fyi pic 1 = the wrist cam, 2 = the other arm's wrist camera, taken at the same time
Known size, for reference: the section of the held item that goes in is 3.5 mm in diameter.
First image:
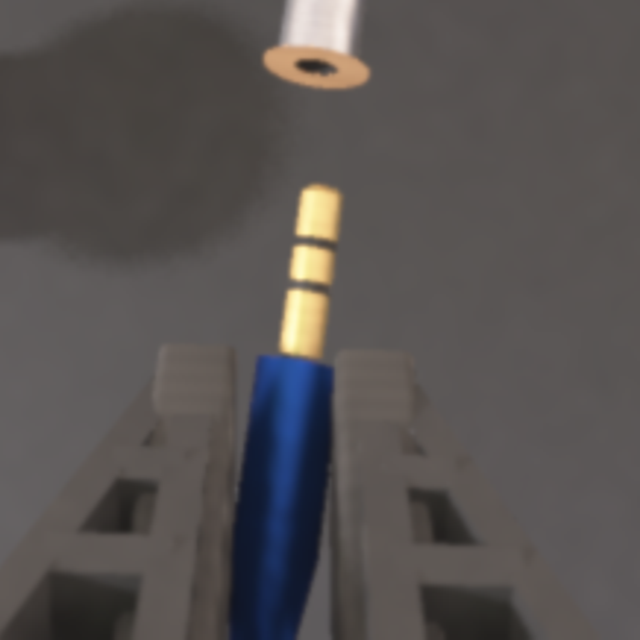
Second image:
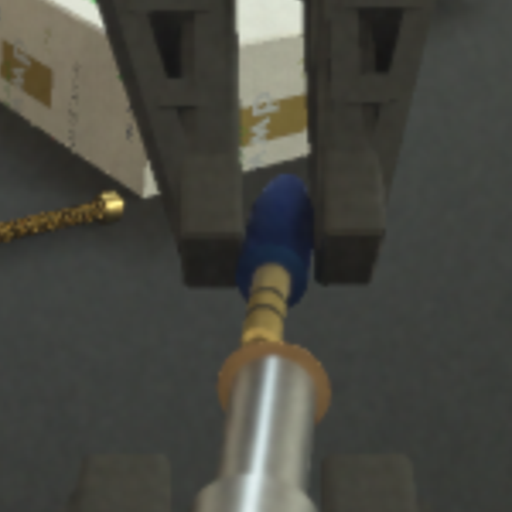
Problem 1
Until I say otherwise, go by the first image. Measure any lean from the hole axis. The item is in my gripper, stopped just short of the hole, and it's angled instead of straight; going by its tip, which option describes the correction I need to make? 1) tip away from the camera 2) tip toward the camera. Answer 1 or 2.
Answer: 1
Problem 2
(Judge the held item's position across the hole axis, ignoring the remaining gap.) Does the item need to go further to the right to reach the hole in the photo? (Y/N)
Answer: N
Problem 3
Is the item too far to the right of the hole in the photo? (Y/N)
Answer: Y
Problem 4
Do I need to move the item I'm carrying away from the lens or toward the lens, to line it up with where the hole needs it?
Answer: I need to move it toward the lens.
